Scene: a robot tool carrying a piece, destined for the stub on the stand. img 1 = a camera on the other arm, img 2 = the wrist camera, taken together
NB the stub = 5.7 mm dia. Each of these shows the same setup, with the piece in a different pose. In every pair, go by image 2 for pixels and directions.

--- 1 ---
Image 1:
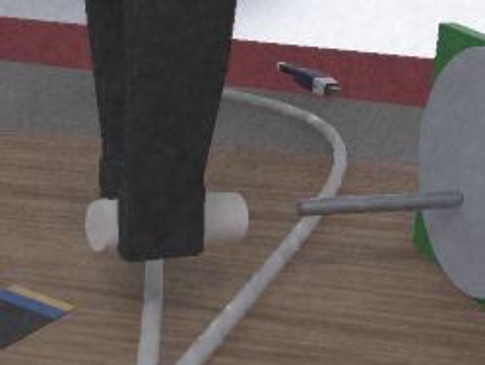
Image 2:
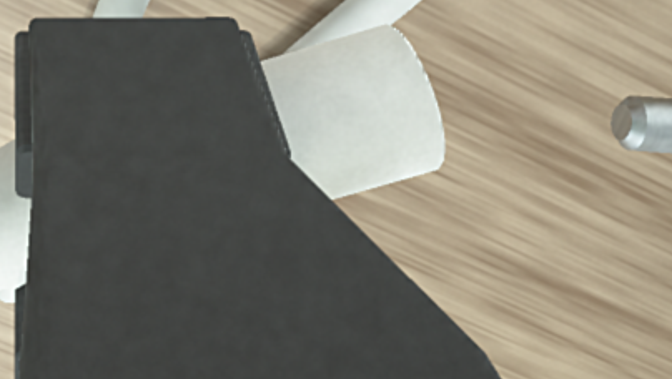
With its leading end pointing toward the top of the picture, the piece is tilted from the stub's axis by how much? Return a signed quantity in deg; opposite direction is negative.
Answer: +21
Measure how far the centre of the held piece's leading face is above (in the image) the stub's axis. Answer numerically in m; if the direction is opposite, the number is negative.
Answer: +0.0012
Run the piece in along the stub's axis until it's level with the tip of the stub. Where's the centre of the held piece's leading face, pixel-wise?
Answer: (613, 110)

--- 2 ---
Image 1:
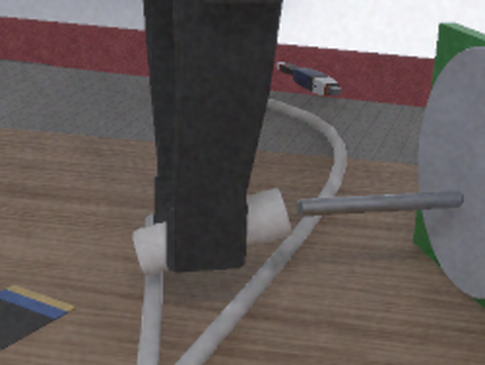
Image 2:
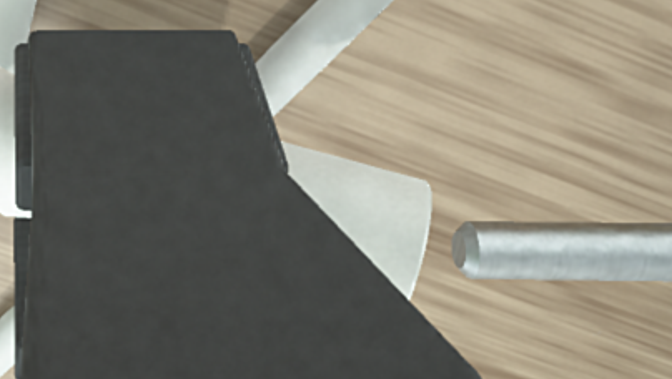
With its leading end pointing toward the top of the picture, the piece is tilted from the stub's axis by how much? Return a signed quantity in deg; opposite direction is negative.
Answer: -17
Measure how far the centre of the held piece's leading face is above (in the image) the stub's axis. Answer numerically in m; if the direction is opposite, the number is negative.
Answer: -0.0008
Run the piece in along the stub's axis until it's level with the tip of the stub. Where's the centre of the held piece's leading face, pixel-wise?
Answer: (454, 258)

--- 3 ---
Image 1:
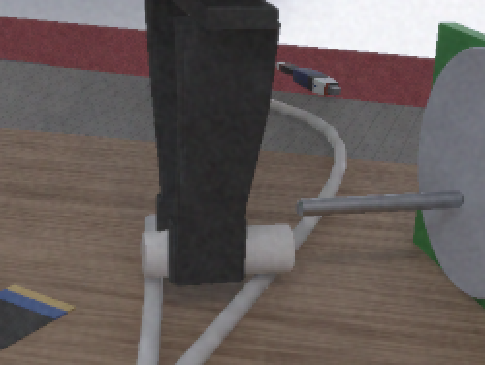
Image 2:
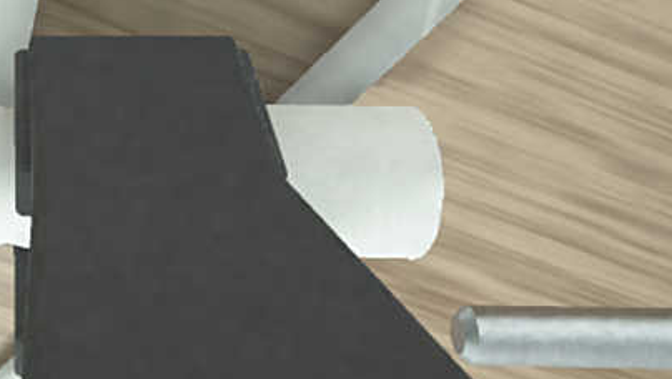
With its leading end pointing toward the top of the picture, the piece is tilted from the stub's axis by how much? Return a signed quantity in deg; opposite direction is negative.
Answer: 0
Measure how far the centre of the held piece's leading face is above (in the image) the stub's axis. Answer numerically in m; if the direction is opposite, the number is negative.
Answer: +0.0154
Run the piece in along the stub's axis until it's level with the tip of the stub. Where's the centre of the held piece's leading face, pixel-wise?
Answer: (417, 181)
